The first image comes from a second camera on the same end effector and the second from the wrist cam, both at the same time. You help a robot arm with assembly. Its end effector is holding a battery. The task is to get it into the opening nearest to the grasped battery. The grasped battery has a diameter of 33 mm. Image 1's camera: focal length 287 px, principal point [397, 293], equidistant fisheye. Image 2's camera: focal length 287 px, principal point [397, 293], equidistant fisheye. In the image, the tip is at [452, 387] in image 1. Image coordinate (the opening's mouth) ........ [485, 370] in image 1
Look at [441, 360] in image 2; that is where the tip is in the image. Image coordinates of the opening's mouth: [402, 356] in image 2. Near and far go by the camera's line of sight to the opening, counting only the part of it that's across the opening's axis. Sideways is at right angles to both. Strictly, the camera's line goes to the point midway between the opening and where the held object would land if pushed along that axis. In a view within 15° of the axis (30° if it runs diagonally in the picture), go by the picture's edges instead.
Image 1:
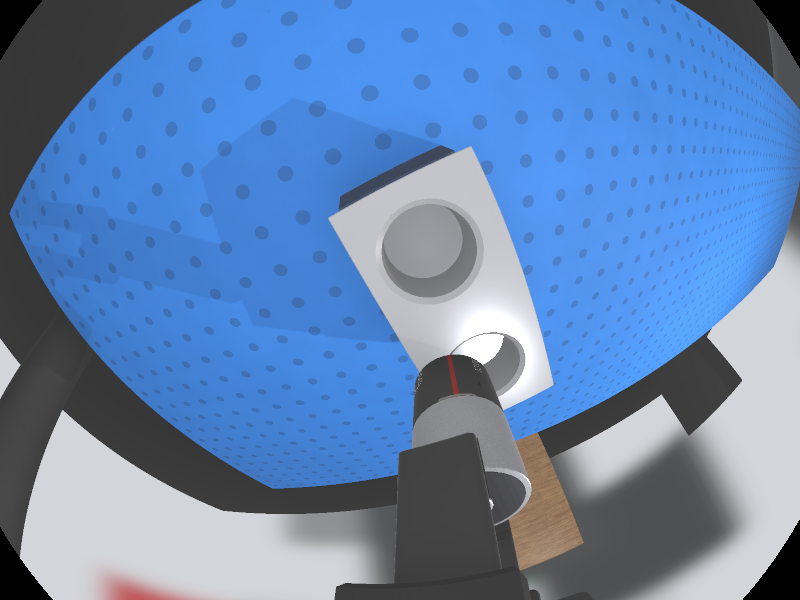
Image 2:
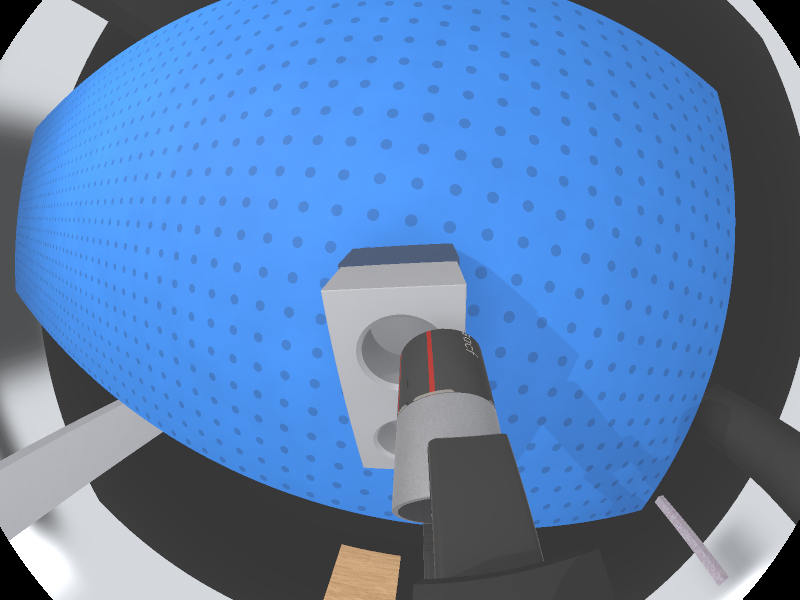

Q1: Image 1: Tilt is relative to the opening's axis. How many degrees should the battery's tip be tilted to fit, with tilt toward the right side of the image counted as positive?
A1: -2°

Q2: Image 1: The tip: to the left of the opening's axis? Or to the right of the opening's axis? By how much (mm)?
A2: Left, 15.8 mm

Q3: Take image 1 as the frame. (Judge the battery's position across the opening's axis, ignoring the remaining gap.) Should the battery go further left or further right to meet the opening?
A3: right

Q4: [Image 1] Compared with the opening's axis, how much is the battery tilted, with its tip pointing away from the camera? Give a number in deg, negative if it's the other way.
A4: 9

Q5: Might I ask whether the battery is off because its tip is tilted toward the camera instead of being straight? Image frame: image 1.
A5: No
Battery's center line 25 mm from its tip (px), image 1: [458, 424]
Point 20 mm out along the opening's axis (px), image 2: [398, 388]
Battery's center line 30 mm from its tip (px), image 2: [446, 422]
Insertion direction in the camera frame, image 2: [0.08, -0.39, 0.92]
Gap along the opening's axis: 2.5 mm
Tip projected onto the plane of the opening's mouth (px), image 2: [440, 356]
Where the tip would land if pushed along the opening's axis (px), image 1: [451, 384]
